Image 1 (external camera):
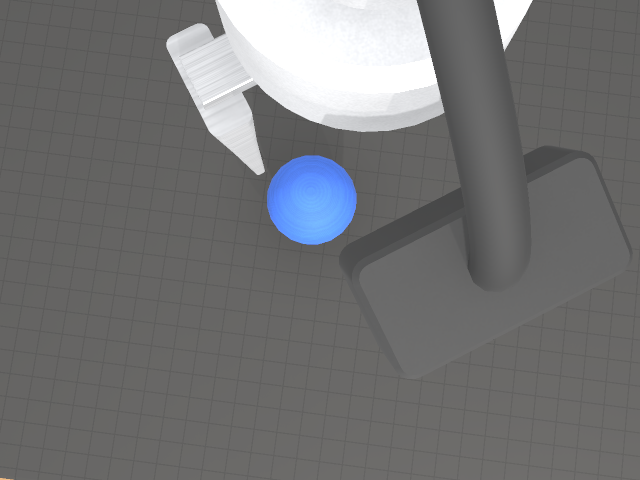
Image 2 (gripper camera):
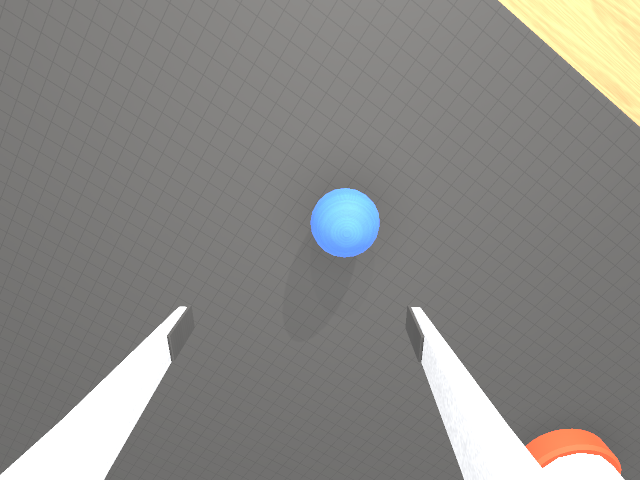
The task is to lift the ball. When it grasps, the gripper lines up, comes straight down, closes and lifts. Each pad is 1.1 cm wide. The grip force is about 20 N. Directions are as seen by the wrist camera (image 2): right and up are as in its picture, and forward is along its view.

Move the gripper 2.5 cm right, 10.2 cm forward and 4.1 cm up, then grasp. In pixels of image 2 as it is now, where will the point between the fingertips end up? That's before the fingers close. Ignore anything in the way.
(344, 225)

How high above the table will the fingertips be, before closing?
2.8 cm

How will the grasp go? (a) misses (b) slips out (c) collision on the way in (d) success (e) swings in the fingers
d
